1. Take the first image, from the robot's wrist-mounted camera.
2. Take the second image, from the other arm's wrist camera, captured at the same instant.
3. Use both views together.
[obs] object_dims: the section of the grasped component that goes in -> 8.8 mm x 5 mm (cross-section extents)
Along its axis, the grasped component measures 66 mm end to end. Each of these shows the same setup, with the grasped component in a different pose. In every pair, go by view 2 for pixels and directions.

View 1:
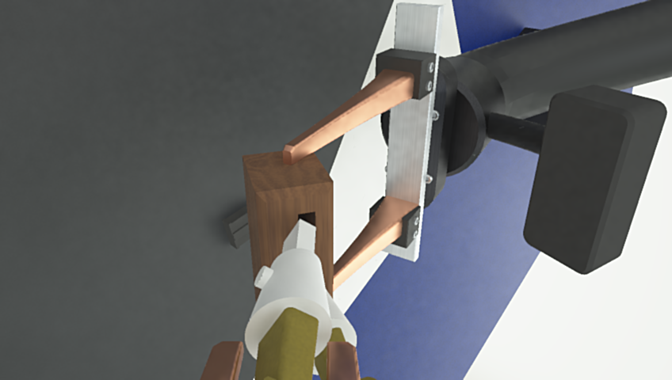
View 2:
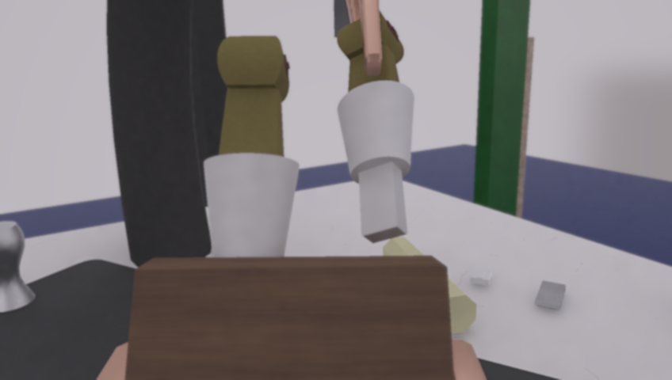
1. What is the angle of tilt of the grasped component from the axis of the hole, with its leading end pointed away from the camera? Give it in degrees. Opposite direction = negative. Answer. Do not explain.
-17
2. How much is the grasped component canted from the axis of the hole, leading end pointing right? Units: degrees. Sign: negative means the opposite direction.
2
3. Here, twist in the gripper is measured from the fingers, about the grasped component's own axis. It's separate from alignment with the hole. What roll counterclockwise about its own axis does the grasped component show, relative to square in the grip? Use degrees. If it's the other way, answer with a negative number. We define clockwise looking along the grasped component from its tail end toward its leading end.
-32
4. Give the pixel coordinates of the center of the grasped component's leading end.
[384, 235]
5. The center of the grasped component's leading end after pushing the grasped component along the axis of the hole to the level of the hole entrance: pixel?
[385, 260]
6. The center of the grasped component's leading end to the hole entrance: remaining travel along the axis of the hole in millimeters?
5 mm

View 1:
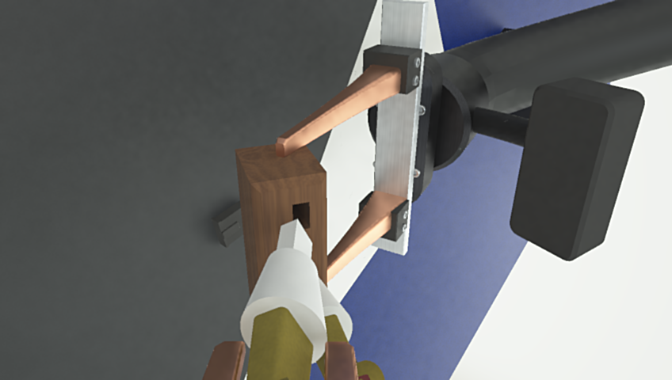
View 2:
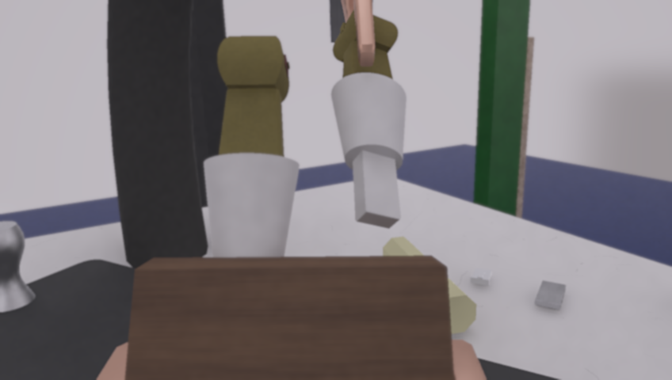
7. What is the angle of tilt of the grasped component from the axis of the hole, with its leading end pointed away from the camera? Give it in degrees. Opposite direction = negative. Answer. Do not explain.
-20
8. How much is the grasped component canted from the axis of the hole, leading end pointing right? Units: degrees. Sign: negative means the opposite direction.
2
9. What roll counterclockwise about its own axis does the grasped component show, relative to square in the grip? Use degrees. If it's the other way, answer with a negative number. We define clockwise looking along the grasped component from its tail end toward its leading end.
26
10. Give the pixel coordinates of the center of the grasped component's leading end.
[378, 220]
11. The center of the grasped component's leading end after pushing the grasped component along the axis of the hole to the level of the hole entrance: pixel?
[379, 260]
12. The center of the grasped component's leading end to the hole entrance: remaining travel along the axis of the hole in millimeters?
9 mm

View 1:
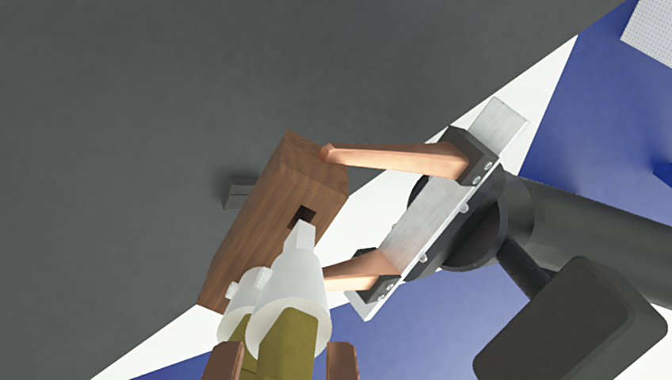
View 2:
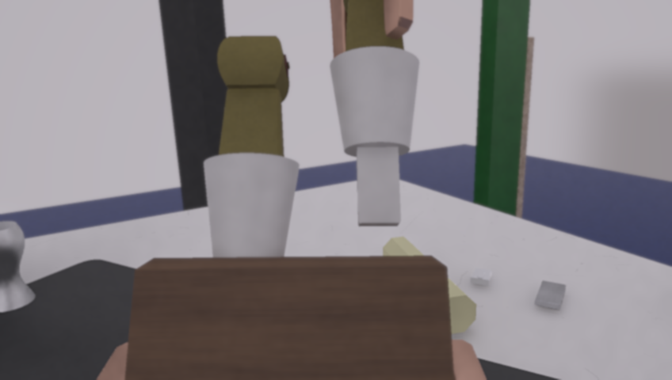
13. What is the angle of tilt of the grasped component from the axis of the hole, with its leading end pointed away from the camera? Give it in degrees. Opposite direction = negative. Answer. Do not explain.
0
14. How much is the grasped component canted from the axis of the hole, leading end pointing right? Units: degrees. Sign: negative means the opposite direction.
0
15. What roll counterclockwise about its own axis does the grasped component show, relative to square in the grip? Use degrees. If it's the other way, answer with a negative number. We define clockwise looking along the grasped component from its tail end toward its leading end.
-30
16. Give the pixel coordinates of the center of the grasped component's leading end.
[378, 224]
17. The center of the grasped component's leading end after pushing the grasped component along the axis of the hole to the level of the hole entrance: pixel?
[379, 258]
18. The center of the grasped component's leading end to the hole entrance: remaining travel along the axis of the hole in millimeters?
7 mm

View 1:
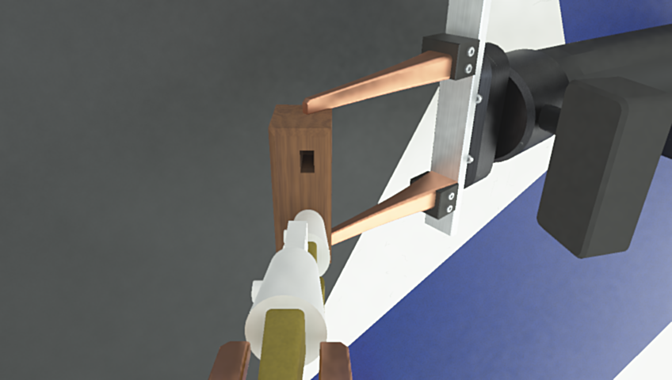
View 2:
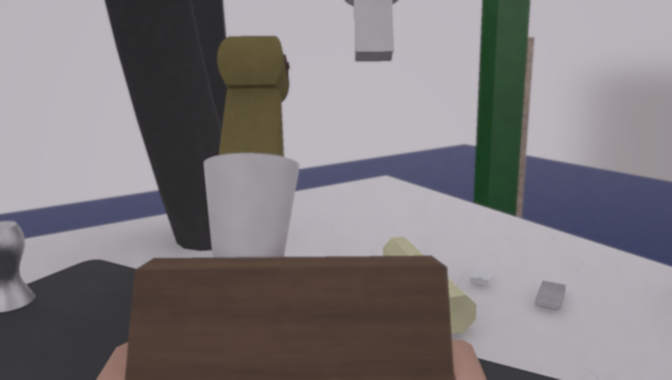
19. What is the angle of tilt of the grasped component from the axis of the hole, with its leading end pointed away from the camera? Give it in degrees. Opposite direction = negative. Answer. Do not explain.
0
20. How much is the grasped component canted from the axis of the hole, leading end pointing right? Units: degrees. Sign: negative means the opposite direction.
0
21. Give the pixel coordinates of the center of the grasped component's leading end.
[374, 56]
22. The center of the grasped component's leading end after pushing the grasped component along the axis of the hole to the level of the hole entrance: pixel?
[379, 258]
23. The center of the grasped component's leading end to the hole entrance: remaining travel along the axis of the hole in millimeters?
47 mm
